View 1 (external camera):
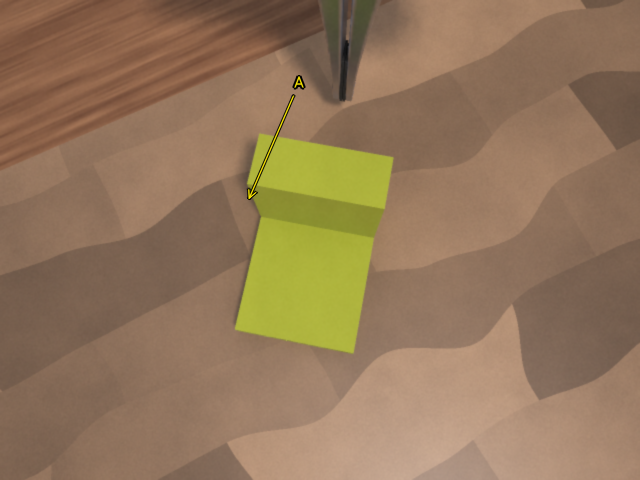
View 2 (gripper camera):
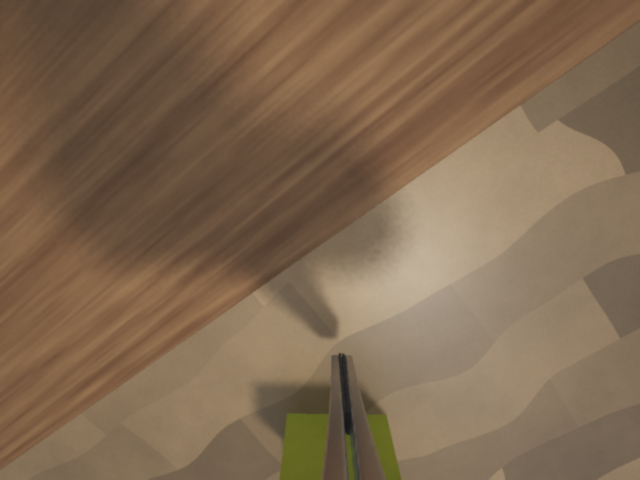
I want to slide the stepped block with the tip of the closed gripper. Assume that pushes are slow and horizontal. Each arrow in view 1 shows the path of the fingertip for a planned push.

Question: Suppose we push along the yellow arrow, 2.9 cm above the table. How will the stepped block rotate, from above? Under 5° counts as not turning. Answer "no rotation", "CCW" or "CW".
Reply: CCW
